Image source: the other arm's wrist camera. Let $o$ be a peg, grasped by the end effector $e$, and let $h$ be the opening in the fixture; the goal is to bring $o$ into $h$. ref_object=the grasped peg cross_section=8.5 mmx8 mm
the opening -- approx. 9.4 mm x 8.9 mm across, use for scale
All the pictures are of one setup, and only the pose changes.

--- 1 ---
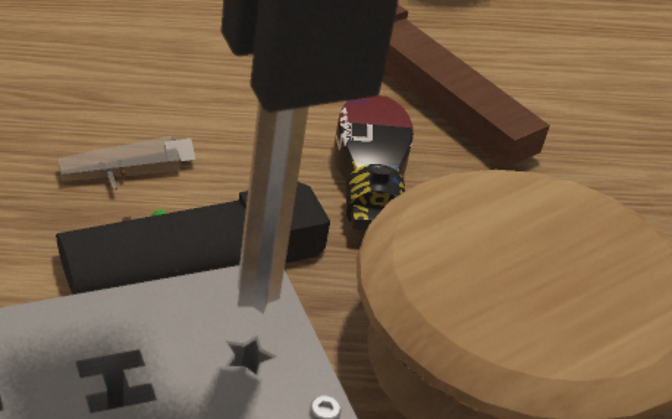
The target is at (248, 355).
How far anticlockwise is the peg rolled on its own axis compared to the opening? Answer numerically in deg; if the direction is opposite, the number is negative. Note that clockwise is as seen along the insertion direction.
0
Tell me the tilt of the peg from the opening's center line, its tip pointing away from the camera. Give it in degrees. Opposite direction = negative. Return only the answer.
0
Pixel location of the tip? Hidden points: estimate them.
(256, 299)

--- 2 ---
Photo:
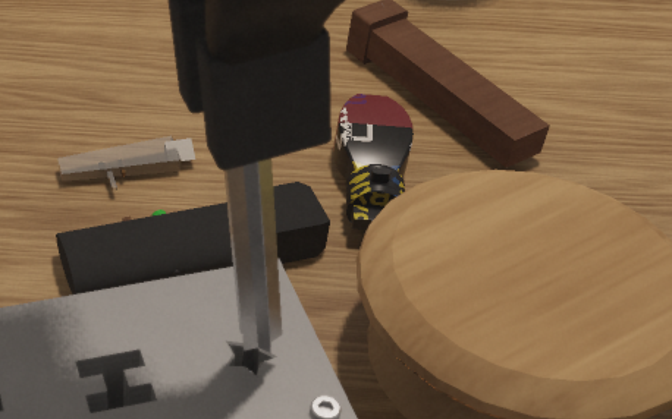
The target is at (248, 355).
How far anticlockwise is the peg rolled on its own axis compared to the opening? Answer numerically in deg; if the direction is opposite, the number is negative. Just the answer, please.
9
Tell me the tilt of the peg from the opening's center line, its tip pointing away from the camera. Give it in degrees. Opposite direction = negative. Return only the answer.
0
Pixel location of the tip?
(260, 339)

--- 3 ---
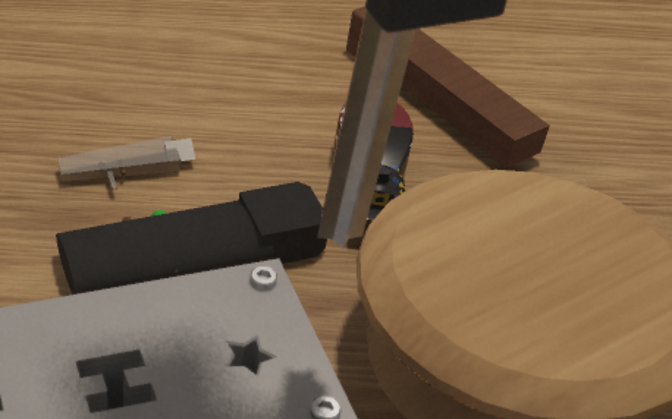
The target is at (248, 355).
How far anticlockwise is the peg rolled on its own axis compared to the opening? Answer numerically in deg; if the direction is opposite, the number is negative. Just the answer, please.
-10
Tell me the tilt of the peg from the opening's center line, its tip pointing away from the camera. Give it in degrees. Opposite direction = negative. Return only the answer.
2
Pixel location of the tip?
(337, 233)

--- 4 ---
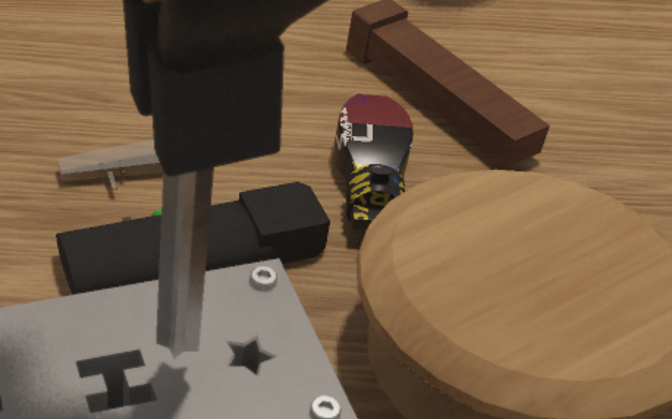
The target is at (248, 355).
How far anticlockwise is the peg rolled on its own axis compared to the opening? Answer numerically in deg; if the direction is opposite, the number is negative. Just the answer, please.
-28
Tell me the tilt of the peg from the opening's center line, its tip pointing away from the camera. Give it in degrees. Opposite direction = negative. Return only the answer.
0
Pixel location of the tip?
(178, 343)

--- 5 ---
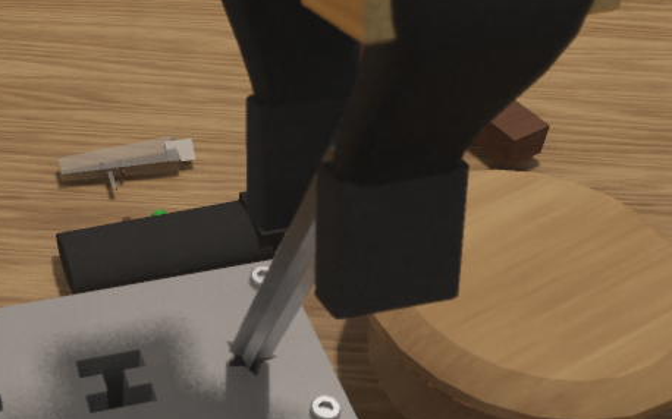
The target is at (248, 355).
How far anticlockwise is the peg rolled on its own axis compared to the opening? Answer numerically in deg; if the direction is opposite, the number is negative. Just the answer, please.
-20
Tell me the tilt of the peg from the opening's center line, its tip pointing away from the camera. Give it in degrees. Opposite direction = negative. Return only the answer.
20
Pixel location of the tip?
(249, 349)

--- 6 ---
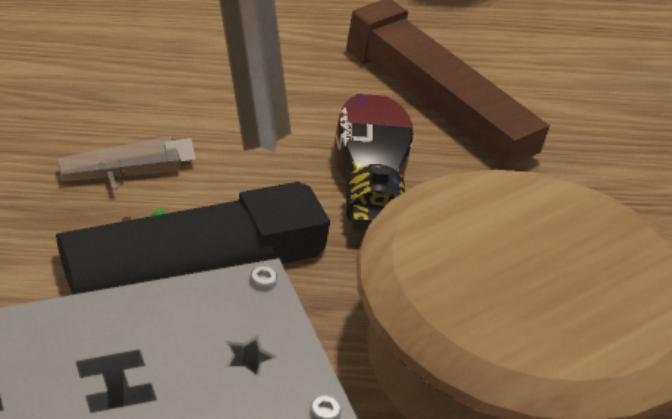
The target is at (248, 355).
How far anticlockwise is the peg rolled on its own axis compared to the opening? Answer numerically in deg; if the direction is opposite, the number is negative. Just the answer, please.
3
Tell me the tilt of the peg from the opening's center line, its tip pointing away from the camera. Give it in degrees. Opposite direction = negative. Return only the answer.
2
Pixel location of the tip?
(264, 139)
